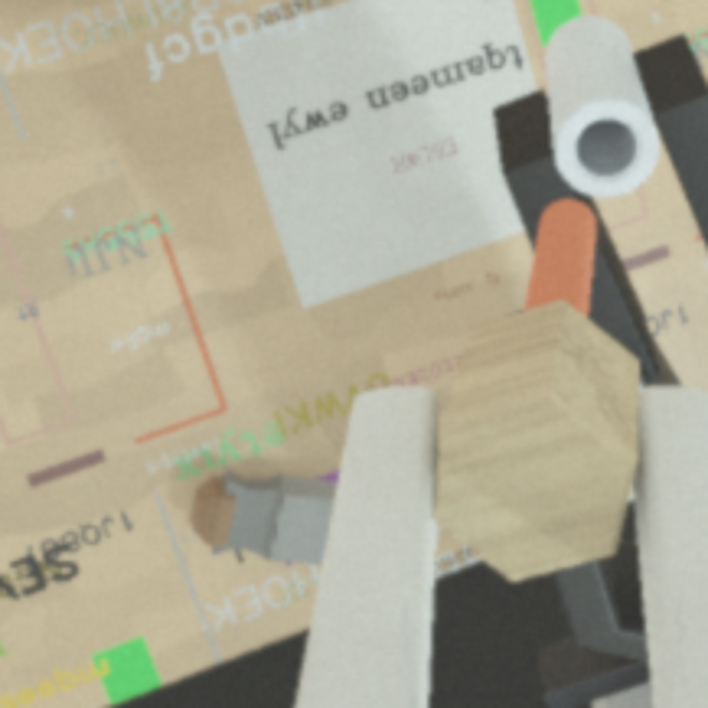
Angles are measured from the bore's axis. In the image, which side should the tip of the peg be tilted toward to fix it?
Left
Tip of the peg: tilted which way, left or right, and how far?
5° to the right
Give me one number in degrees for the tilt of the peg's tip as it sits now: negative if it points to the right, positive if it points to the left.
-5°
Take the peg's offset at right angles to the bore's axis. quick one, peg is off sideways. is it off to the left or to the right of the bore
to the left
